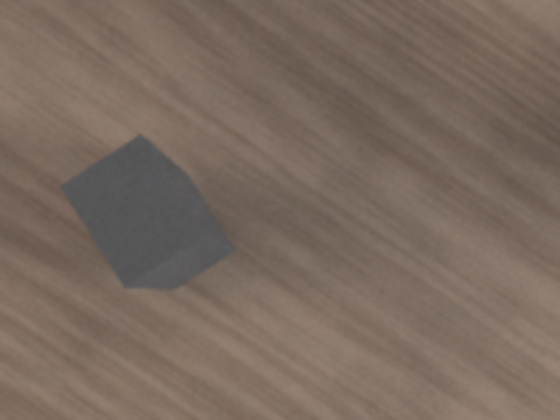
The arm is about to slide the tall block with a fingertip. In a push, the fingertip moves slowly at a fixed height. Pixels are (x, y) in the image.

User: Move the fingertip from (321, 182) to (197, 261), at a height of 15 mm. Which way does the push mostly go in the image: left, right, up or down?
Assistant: left

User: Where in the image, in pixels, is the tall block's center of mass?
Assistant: (160, 222)

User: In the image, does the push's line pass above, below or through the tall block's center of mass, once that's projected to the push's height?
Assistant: Below it

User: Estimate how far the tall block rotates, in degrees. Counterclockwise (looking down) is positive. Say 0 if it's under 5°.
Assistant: -41
